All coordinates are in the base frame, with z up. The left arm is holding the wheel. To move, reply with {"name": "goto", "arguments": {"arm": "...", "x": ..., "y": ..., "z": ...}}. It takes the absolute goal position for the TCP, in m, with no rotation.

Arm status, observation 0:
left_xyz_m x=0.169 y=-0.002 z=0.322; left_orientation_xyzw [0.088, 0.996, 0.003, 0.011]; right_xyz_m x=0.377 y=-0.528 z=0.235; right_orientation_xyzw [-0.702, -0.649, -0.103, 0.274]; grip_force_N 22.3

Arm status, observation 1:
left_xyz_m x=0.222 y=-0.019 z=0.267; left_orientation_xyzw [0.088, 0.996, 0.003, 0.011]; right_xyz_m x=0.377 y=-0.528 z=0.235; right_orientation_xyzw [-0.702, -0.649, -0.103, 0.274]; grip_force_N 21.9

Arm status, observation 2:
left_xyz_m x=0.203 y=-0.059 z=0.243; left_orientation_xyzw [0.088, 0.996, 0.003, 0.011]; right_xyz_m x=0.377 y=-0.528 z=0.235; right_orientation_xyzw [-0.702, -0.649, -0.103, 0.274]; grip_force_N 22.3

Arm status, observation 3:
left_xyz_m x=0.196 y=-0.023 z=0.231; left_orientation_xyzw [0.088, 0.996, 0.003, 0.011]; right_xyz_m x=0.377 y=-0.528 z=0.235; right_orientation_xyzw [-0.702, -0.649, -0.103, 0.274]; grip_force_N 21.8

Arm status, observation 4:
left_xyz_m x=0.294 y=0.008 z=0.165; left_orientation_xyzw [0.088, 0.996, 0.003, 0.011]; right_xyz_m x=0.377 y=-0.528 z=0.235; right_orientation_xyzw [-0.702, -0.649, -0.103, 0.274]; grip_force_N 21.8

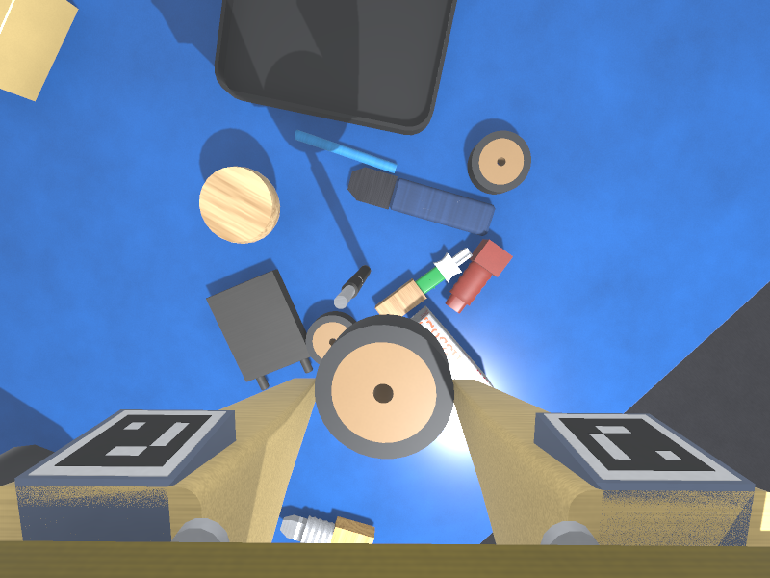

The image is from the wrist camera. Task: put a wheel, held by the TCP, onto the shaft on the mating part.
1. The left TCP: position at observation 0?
x=0.169 y=-0.002 z=0.322
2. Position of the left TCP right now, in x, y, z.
x=0.294 y=0.008 z=0.165
